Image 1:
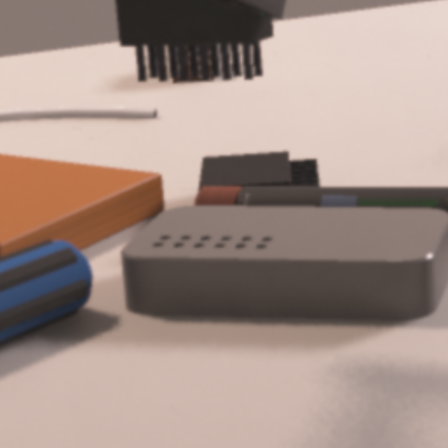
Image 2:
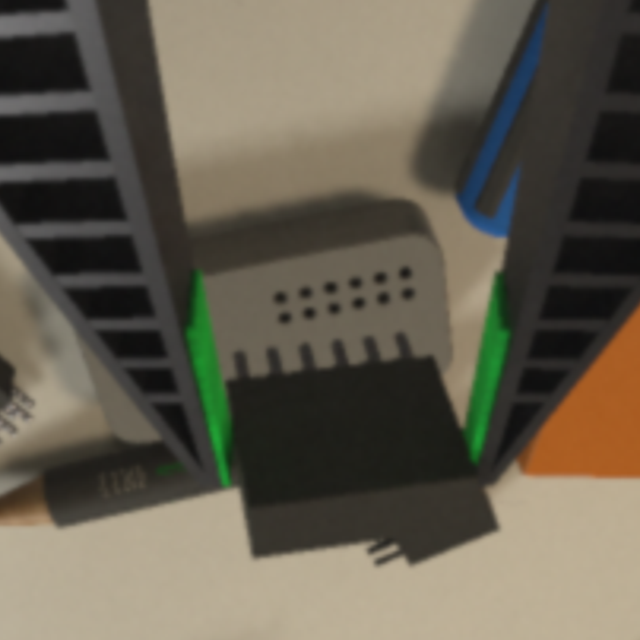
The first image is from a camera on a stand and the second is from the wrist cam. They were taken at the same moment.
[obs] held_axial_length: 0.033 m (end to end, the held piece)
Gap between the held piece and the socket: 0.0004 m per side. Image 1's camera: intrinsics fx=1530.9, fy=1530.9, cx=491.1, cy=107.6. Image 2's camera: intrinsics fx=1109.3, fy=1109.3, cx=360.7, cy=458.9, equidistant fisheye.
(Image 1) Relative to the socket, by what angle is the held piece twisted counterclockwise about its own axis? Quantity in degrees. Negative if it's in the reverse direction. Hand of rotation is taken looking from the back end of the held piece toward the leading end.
-8.3

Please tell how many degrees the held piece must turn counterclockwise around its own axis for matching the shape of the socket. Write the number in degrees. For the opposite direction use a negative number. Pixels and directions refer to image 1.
8.3

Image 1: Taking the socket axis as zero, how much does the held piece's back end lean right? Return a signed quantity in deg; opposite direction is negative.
-0.6

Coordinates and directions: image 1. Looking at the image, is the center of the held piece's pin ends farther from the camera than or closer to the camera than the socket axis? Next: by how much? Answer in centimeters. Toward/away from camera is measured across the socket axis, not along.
2.3 cm closer

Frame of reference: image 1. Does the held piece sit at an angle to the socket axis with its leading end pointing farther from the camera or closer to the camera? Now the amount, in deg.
5.0° closer

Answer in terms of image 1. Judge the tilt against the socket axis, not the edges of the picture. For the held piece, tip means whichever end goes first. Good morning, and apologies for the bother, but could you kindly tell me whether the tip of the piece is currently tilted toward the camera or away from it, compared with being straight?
Toward

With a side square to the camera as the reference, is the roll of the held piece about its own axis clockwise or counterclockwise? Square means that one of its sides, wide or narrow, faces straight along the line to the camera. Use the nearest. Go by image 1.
Clockwise
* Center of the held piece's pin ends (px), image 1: (200, 78)
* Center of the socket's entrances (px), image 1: (212, 241)
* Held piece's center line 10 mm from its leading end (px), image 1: (196, 33)
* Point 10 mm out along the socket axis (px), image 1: (208, 201)
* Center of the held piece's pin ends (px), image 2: (320, 357)
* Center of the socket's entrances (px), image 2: (345, 295)
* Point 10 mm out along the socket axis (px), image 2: (352, 324)
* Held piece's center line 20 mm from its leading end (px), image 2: (345, 448)
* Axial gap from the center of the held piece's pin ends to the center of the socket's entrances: 4.5 cm
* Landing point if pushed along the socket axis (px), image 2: (289, 213)
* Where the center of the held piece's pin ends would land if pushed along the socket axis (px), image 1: (216, 273)

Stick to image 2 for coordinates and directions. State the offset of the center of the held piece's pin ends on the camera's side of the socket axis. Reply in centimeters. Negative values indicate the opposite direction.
2.2

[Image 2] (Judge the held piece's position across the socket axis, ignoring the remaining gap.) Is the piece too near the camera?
Yes
